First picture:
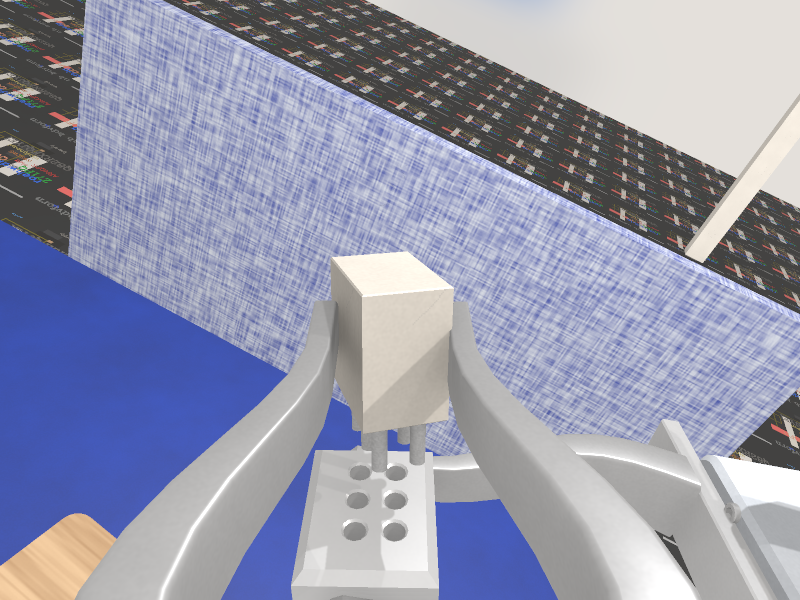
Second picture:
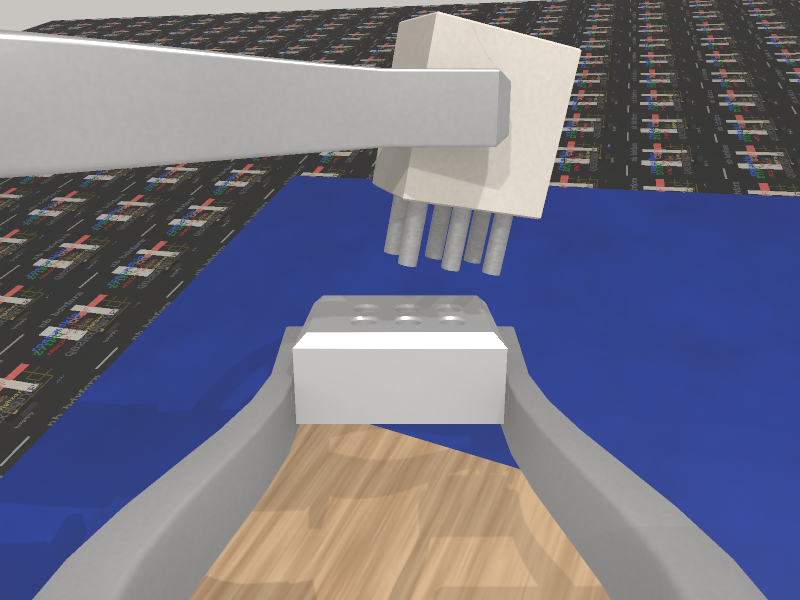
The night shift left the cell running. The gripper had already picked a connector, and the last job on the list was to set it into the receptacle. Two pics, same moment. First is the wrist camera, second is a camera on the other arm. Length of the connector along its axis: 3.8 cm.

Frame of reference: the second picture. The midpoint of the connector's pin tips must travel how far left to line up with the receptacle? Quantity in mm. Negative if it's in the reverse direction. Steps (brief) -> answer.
Tip at (441, 262), receptacle at (407, 314)
Gap along the axis ≈ 10.3 mm
Pushed straight in, it lands at (440, 317)
Its miss has a component of 32.6 px right
Scale that way ≈ 5.43 px/mm
Offset = 32.6 / 5.43 = 6.0 mm
=> 6.0

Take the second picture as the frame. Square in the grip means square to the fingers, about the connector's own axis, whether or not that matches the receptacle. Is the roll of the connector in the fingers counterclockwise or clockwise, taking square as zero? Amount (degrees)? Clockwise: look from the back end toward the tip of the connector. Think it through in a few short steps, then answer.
Across its tip, its midline runs from (393, 257) to (486, 267)
Square in the fingers, that would run from (391, 254) to (490, 271)
So it's rolled about 18° counterclockwise
=> Counterclockwise, 18 degrees

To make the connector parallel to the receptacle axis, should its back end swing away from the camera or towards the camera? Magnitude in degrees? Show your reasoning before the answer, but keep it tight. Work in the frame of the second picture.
If it were straight, the connector would be seen about 78° from end-on
It's seen about 79° from end-on
Its back end leans 79 - 78 = 1° away from the camera, so its tip points towards the camera
=> Towards, 1 degree

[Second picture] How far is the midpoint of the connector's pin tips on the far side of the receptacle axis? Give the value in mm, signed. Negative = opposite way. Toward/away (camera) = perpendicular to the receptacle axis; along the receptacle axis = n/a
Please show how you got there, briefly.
The second picture: tip at (441, 262), receptacle at (407, 314)
The first picture: tip at (386, 443), receptacle at (376, 499)
Let g be the gap along the axis, d the offset away from the second picture's camera, and s the offset to the right in the second picture
s ≈ 6.0 mm
In the second picture it looks 9.2 mm out along the axis: 0.96 g + 0.29 d - 0.01 s = 9.2
In the first picture it looks 2.4 mm across the axis (right is positive): -1.0 d + 0.09 s = 2.4
Solving: g = 10.2 mm, d = -1.9 mm
=> -1.9

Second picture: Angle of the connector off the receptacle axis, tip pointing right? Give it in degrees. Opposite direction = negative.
-10

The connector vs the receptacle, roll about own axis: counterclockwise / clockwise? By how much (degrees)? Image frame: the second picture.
Counterclockwise, 19 degrees
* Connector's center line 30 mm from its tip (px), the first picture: (387, 311)
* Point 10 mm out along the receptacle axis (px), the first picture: (375, 464)
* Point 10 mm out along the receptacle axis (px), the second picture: (407, 261)
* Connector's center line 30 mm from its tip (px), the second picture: (476, 88)
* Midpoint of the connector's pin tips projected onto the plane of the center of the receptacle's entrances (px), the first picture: (386, 478)
